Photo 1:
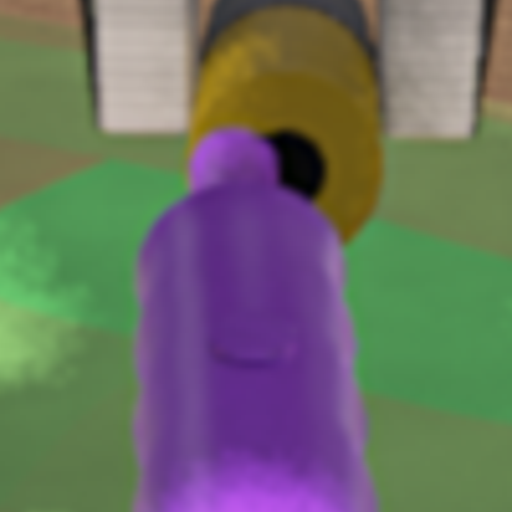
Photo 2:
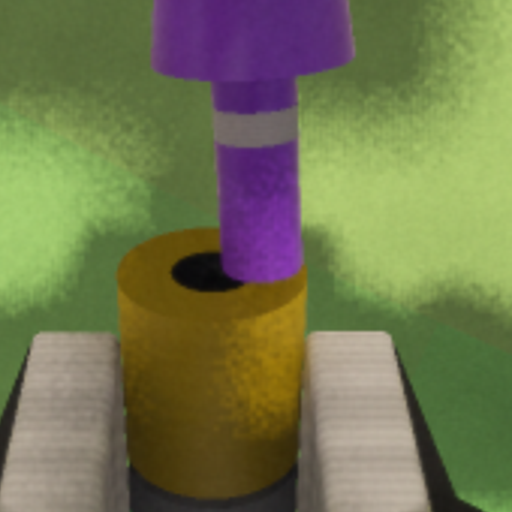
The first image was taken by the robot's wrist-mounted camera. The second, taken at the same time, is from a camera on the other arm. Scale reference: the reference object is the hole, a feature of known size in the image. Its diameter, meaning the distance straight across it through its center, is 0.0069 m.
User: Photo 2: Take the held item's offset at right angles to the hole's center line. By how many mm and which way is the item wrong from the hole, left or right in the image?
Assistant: 4.2 mm right
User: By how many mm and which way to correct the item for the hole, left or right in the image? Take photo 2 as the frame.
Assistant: 4.2 mm left
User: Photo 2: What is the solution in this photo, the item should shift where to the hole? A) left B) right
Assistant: A
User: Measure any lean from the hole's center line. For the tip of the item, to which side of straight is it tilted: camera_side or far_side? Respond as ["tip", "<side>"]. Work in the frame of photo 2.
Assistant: ["tip", "camera_side"]
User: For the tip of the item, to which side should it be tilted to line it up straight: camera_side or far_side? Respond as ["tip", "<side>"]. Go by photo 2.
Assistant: ["tip", "far_side"]
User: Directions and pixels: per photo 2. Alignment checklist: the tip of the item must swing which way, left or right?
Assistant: left
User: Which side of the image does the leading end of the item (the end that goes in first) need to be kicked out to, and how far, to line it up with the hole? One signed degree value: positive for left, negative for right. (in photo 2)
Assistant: 3.6°
